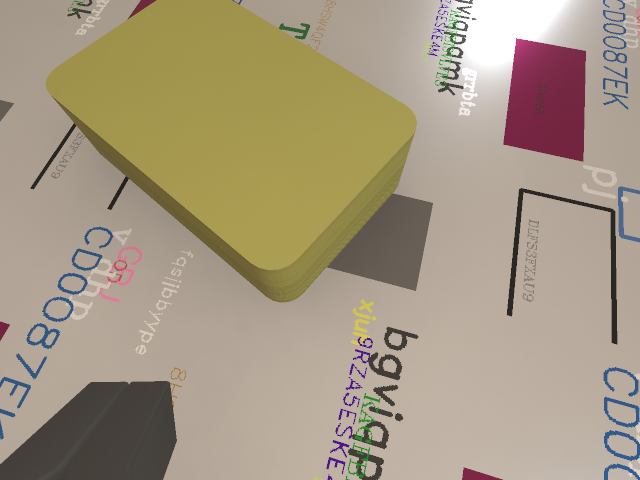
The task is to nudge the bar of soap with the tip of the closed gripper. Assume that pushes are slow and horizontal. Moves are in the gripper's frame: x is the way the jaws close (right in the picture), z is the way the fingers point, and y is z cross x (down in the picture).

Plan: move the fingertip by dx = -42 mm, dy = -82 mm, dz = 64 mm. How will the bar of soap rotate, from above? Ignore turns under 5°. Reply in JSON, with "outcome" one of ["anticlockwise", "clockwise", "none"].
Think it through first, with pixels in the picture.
The push goes from (133, 413) to (58, 50).
In the picture, it goes mostly up.
The center of mass is at (235, 132). Projected to the push's height, it's at (230, 115).
The push's line passes left of the center of mass.
Pushing up, left of the center of mass, turns it clockwise.
Answer: {"outcome": "clockwise"}

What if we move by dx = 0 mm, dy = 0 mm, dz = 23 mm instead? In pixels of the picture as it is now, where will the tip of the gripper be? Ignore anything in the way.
(173, 355)
